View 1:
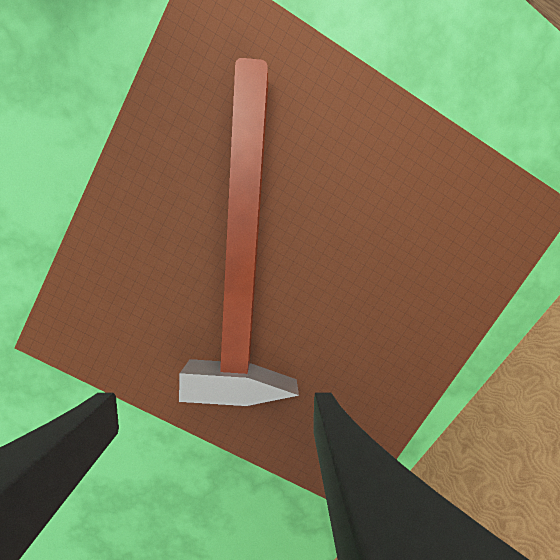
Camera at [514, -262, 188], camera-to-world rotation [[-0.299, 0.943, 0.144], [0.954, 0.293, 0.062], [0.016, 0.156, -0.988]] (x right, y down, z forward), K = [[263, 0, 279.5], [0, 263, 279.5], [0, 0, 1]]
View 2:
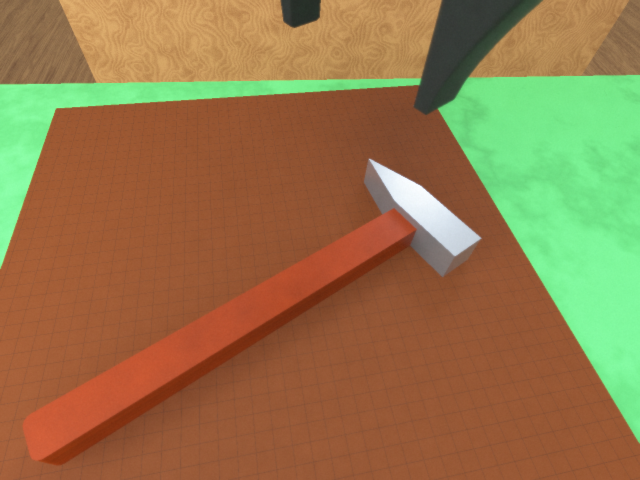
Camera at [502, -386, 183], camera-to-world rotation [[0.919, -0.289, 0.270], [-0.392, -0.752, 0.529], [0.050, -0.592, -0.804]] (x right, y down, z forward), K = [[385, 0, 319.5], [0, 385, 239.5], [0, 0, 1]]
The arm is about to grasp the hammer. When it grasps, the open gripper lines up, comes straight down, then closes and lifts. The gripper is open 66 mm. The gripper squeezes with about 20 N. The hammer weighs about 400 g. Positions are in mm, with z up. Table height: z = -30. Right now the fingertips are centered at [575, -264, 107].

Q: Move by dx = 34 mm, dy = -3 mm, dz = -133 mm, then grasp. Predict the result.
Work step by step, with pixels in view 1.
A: Open fingertips: [198, 344] and [275, 344]
Their height above the table: 4 mm
Way in: clear.
The fingers overlap it by 14 mm from their tips.
Width at the pads: 22 mm
Once gripped, the pads press on it head-on.
Weight: about 400 g
Center of mass: [232, 363], 14 mm horizontally from the middle of where it's gripped
The pads can hold that.
Answer: It's held firmly, and lifts cleanly.

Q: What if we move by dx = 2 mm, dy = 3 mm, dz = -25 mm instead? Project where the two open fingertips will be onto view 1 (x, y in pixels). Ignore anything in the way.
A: [158, 380] and [311, 380]

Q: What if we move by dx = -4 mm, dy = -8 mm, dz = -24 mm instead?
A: [135, 361] and [292, 361]

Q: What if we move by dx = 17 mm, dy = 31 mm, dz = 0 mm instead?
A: [194, 475] and [380, 474]

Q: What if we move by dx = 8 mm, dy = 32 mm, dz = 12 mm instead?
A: [194, 488] and [410, 487]

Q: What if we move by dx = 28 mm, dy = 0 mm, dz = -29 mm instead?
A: [142, 423] and [285, 423]

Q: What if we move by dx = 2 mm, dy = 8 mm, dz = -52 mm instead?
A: [189, 356] and [312, 356]

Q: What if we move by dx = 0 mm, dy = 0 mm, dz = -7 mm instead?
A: [128, 399] and [311, 399]

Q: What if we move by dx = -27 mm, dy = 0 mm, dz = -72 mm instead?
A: [199, 292] and [311, 293]
